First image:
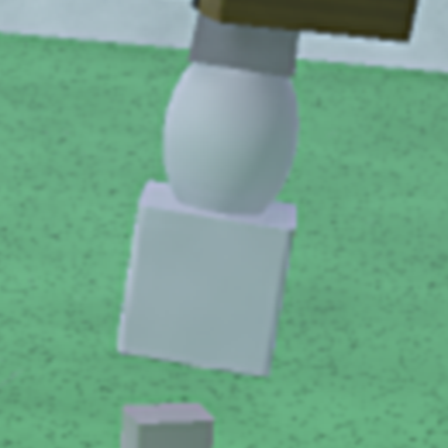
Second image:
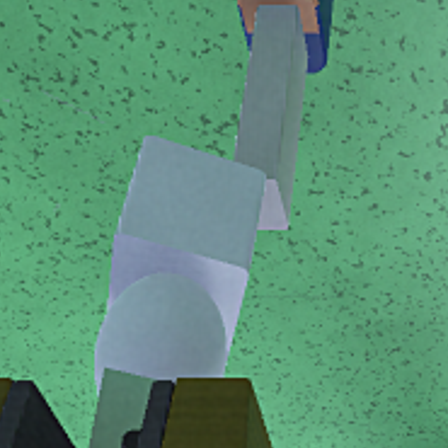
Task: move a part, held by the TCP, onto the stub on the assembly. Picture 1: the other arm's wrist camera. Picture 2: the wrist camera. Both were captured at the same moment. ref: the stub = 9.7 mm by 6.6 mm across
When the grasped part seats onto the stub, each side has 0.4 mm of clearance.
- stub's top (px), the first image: (168, 412)
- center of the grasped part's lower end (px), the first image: (195, 350)
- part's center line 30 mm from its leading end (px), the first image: (235, 109)
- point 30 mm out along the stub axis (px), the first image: (184, 168)
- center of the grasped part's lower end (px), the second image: (197, 206)
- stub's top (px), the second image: (259, 205)
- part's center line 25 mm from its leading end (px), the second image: (165, 343)
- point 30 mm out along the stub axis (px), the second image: (236, 377)
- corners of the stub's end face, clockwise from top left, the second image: (228, 179), (276, 179), (289, 229), (244, 229)
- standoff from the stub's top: 6 mm
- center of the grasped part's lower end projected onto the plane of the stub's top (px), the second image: (203, 176)
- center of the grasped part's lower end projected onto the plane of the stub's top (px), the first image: (192, 393)
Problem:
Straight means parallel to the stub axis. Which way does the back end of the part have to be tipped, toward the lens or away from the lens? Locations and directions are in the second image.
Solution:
Away from the lens
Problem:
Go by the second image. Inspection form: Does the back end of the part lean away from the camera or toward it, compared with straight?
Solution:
The back end leans 5° toward the camera.
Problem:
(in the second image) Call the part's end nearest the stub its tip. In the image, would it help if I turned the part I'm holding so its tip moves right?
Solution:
No
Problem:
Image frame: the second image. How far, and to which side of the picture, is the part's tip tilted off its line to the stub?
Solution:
2° to the right
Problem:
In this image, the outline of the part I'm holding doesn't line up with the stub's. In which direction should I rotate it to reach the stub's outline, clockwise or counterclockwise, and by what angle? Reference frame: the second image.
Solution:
Counterclockwise, 22°.
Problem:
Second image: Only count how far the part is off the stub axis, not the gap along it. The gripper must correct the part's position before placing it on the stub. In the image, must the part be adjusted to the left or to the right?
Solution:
To the right
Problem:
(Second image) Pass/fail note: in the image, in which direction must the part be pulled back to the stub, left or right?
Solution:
Right
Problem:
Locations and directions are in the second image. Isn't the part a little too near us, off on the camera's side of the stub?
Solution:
Yes
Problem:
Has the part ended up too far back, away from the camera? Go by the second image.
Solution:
No
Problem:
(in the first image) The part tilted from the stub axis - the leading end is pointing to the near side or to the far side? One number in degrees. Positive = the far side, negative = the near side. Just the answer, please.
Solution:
-2
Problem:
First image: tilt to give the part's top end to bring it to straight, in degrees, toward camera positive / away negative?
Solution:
+2°
